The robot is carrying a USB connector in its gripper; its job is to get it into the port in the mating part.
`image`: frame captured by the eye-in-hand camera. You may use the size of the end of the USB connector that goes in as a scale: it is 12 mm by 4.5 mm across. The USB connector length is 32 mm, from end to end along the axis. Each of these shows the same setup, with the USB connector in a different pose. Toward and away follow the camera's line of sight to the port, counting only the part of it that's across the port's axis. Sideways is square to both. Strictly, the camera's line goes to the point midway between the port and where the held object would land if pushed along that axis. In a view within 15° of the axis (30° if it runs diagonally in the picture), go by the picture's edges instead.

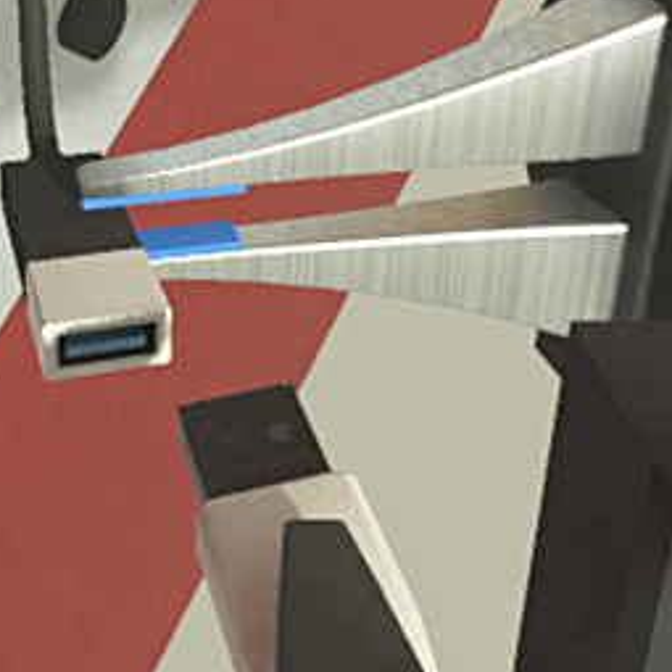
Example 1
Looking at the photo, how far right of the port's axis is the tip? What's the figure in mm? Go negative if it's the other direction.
10.2

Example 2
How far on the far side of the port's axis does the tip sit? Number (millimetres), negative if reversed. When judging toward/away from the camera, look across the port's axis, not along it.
-5.1

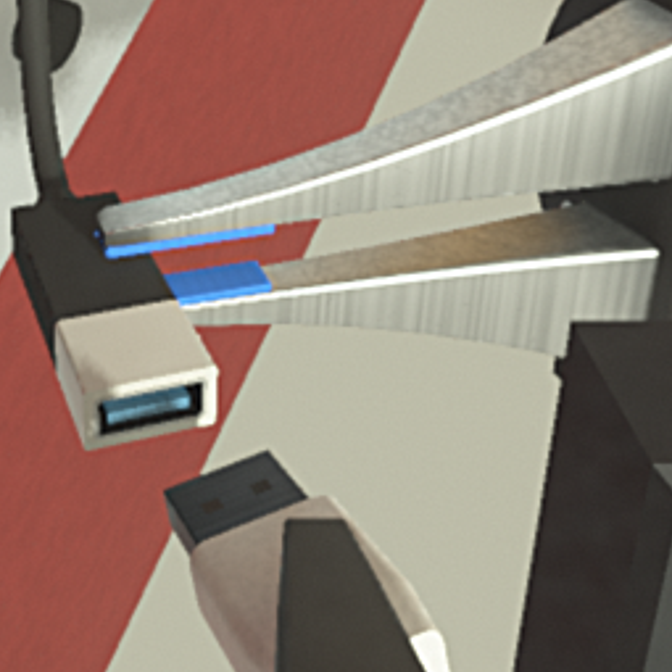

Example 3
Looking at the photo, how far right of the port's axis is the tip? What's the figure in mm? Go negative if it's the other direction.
3.0

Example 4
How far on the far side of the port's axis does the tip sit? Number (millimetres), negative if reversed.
2.1

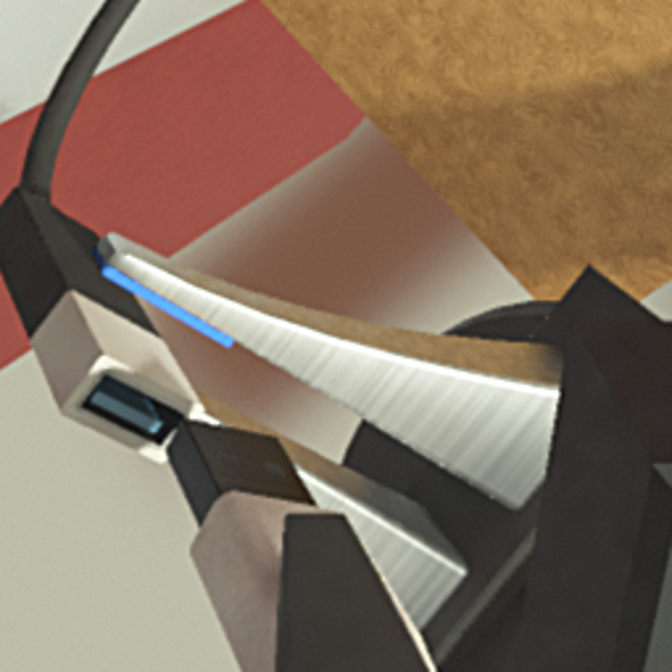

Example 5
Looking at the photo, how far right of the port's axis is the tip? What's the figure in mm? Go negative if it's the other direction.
6.3

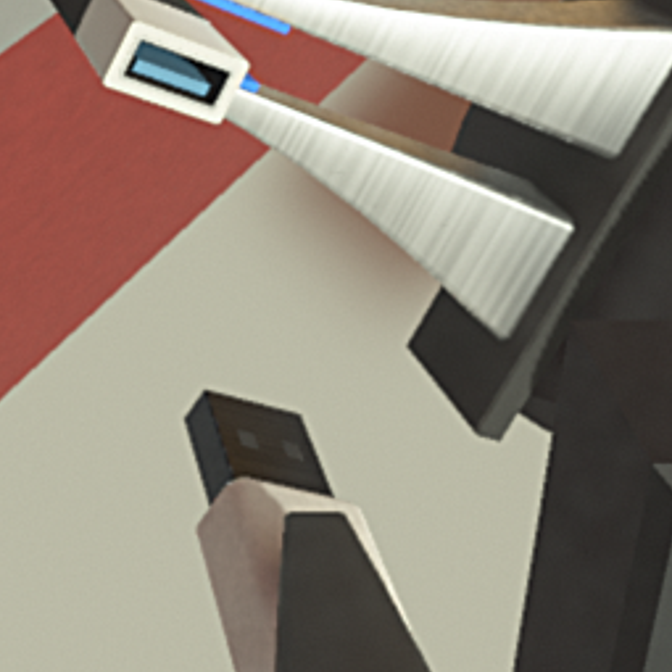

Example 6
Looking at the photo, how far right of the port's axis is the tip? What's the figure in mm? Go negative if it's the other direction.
-14.4

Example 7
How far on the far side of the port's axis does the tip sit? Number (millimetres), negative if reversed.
23.1

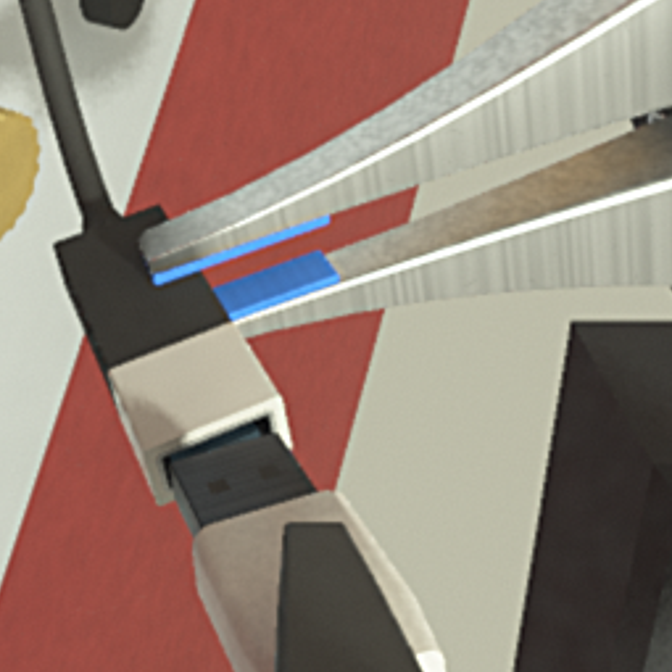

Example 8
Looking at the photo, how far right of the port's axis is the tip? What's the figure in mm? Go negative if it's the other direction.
0.0

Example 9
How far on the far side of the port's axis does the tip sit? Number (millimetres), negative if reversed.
0.1

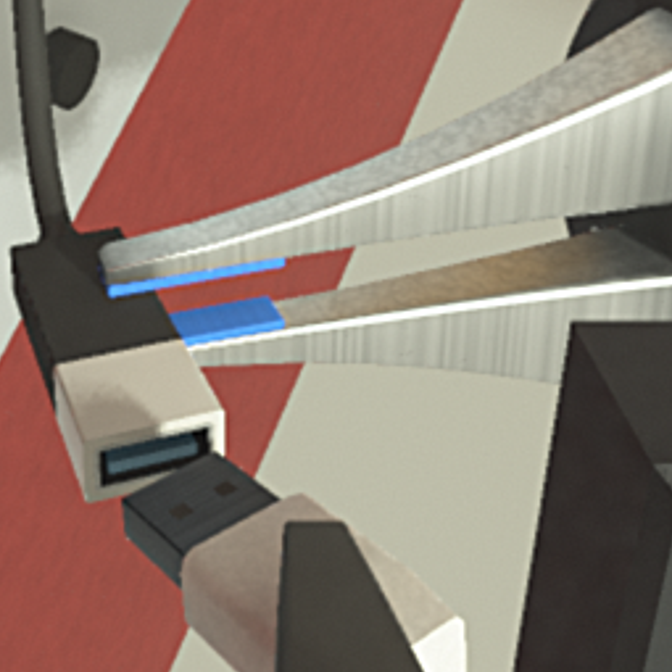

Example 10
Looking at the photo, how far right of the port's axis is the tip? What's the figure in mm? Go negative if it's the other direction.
0.0

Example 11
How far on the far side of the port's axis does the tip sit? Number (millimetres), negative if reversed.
0.0

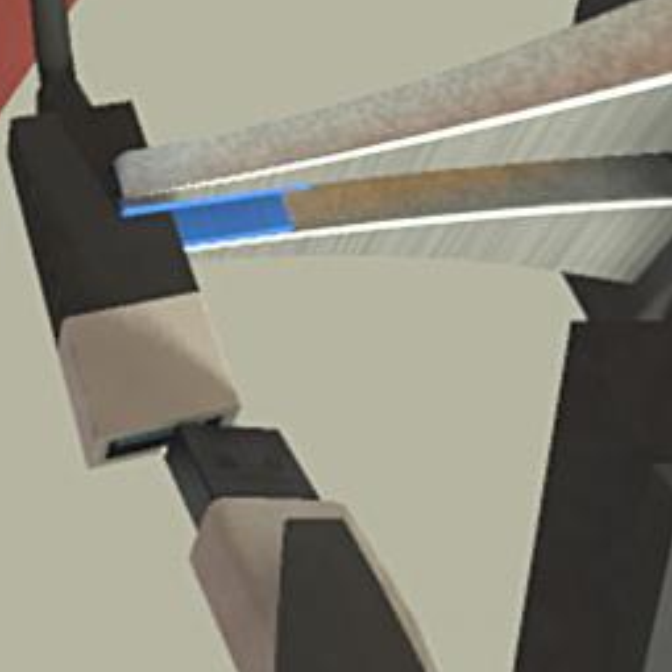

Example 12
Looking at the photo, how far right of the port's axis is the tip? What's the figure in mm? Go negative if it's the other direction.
5.4

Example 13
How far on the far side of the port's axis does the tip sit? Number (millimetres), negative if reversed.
1.5
